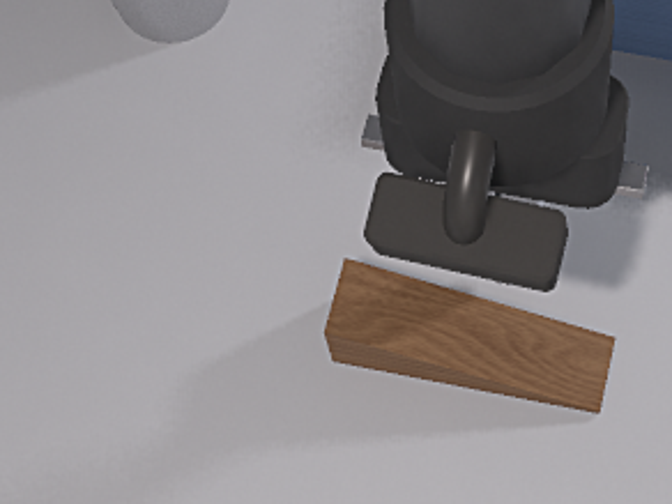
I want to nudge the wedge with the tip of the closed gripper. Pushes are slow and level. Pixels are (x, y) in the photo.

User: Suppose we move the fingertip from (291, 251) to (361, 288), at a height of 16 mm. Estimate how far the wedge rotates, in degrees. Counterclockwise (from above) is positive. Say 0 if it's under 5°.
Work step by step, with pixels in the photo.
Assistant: In the photo, it goes mostly right.
The center of mass is at (436, 334). Projected to the push's height, it's at (435, 328).
The push's line passes through the center of mass.
Pushing right, through the center of mass, slides it with almost no turn.
Answer: 0
